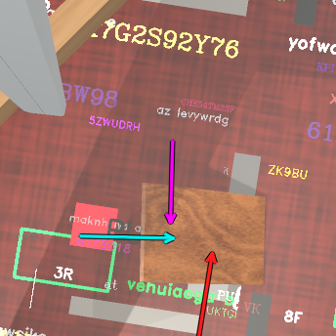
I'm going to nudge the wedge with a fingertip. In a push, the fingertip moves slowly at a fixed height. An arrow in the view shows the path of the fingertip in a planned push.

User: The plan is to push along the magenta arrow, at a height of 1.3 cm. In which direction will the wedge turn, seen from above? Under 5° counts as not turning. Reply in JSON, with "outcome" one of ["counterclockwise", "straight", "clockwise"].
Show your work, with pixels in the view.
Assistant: The push goes from [172, 141] to [170, 222].
In the view, it goes mostly down.
The center of mass is at [190, 237].
The push's line passes left of the center of mass.
Pushing down, left of the center of mass, turns it counterclockwise.
Answer: {"outcome": "counterclockwise"}
